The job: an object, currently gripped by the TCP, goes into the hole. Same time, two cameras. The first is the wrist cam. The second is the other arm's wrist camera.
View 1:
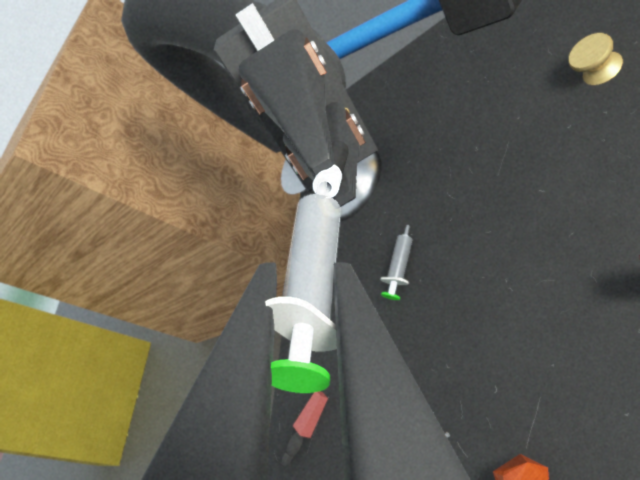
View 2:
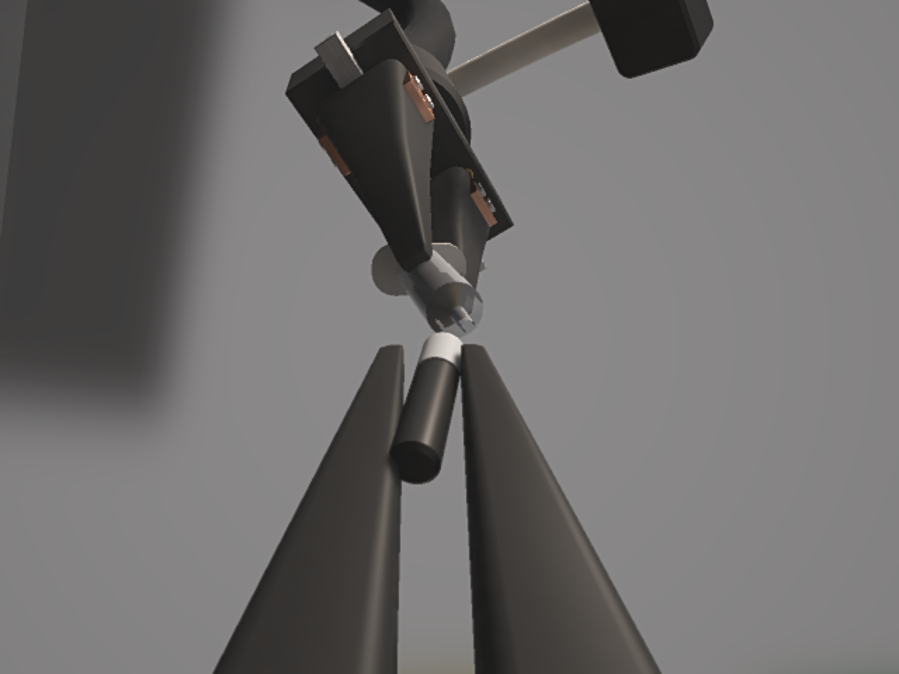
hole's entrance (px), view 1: (325, 187)
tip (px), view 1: (322, 180)
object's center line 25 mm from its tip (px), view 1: (315, 236)
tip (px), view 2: (468, 326)
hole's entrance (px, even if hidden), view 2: (444, 350)
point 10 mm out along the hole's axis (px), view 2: (449, 329)
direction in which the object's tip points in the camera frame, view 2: [0.24, 0.32, -0.92]
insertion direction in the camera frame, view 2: [-0.12, 0.47, -0.87]
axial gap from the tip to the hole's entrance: 7.1 mm
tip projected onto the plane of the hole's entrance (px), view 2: (465, 341)
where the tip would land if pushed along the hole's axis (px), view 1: (325, 173)

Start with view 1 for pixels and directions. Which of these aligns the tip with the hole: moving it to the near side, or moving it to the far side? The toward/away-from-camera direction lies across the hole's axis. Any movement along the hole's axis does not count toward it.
far side

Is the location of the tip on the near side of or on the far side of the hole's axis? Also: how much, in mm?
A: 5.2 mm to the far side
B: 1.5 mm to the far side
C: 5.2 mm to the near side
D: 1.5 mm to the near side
C

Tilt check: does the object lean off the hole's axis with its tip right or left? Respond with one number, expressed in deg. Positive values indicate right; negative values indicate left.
-8.5

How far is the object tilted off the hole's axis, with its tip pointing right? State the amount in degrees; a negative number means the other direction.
-8.5

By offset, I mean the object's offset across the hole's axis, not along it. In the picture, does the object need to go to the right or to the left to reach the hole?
It needs to go to the right.

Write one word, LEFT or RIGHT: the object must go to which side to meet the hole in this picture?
RIGHT

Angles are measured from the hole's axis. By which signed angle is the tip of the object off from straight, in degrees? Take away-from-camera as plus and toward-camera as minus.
-21.2°

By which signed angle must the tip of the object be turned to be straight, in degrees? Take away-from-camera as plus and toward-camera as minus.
+21.2°

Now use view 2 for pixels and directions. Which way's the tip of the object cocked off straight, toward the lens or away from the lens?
Toward
